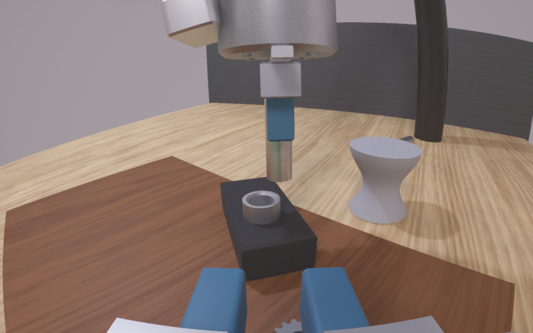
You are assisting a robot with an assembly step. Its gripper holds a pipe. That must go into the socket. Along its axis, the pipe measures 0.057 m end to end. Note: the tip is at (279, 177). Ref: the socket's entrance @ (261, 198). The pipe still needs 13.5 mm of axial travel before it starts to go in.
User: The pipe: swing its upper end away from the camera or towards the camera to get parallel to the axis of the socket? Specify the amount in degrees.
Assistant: towards, 3°
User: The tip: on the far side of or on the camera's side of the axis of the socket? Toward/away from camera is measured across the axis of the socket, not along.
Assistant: far side
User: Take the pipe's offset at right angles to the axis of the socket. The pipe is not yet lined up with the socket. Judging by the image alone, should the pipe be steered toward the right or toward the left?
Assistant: Toward the left
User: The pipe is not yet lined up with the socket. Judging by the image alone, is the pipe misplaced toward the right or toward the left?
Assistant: Toward the right
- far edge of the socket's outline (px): (261, 193)
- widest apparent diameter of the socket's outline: 26 px
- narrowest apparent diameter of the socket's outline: 12 px
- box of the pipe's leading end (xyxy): [266, 173, 292, 182]
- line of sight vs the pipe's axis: 70°
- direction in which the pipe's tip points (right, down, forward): [0.03, 0.95, 0.30]
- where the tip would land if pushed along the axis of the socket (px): (279, 194)
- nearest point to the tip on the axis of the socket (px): (260, 181)
